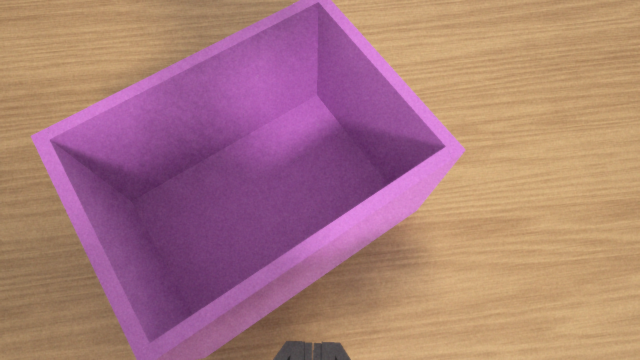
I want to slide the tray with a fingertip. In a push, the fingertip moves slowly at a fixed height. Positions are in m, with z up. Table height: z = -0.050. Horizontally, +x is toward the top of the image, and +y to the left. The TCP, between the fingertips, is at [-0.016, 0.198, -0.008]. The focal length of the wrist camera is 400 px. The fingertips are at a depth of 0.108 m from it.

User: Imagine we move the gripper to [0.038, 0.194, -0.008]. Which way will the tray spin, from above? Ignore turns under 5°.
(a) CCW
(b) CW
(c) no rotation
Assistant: a

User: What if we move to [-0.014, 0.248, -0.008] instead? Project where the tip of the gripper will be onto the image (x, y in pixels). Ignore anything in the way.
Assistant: [129, 343]
